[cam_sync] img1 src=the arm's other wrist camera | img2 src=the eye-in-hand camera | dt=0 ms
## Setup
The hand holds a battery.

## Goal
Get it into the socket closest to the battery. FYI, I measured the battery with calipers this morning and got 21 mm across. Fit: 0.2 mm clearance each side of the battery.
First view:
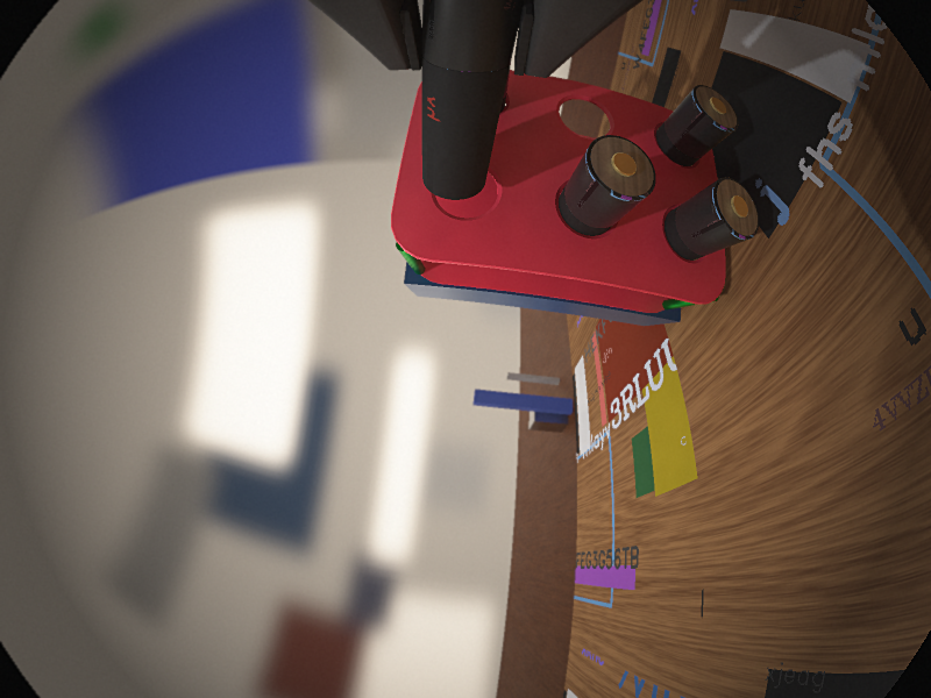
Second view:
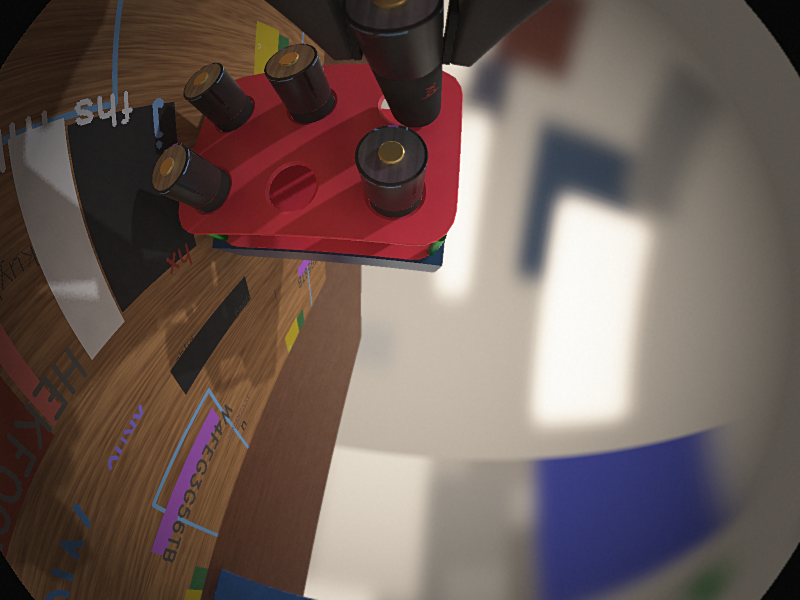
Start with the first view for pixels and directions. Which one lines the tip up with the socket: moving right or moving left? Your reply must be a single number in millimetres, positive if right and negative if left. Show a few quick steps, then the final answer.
Tip at (454, 178), socket at (466, 188)
Gap along the axis ≈ 3.0 mm
Pushed straight in, it lands at (454, 182)
Its miss has a component of 11.4 px left
Scale that way ≈ 2.96 px/mm
Offset = 11.4 / 2.96 = 3.9 mm
Answer: 3.9

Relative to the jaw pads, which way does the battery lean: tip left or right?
left

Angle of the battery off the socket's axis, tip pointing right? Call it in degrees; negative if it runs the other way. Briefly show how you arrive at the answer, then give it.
Tip at (454, 178)
50 mm back along its center line: (468, 41)
If it were straight, that would be at (443, 71)
The difference has a component of 27.7 px right
At about 4.66 px/mm, that's 27.7 / 4.66 = 5.9 mm
Its tail end leans asin(5.9 / 50) = 7° that way, so its tip points left
Answer: -7

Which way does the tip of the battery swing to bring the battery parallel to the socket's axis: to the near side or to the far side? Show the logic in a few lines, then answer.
Tip at (454, 178)
50 mm back along its center line: (468, 41)
If it were straight, that would be at (443, 71)
The difference has a component of 35.9 px to the far side
At about 2.62 px/mm, that's 35.9 / 2.62 = 13.7 mm
Its tail end leans asin(13.7 / 50) = 16° that way, so its tip points to the near side
Answer: far side

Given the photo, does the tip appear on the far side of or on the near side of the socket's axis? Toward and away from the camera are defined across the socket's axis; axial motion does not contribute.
far side

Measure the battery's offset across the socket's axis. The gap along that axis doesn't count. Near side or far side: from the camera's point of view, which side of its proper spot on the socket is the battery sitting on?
Far side
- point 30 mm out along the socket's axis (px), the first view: (465, 139)
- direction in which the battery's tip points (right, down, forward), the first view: [-0.08, 0.24, 0.97]
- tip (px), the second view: (415, 105)
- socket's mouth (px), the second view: (405, 105)
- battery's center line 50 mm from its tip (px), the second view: (402, 43)
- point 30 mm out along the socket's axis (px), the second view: (406, 57)
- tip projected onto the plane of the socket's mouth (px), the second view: (415, 109)
